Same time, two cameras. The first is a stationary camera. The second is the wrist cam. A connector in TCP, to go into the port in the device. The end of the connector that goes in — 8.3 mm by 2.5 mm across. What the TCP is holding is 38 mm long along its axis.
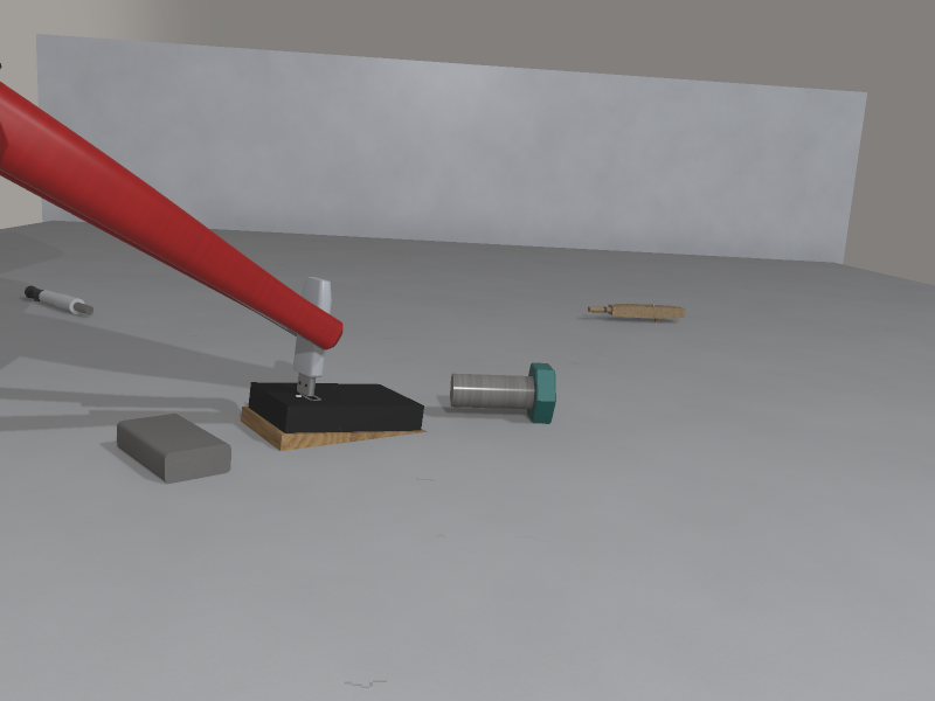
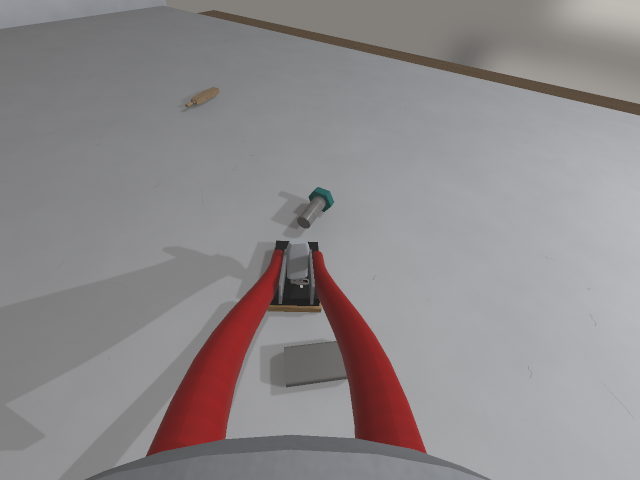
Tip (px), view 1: (305, 393)
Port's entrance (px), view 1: (310, 396)
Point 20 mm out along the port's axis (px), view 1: (317, 336)
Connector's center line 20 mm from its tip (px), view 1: (312, 334)
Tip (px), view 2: (296, 281)
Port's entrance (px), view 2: (301, 281)
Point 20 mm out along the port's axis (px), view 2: (302, 262)
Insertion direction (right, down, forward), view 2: [-0.06, 0.72, 0.70]
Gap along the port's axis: 0.2 mm
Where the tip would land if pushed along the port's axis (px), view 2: (296, 281)
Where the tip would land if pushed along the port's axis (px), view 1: (305, 394)
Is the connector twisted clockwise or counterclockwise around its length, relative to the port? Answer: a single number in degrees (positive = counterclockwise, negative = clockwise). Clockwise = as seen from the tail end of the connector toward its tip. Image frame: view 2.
9
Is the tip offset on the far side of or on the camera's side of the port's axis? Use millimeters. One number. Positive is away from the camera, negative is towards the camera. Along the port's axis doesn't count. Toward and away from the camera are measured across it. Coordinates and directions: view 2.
-0.6
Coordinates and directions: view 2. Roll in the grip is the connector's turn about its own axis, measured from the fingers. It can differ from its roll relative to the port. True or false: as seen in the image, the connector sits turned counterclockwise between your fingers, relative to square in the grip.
True
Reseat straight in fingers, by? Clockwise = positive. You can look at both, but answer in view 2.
+9°
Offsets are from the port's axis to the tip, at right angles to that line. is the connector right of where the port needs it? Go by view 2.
no
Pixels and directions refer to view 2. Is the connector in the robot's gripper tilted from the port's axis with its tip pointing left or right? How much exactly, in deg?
0°
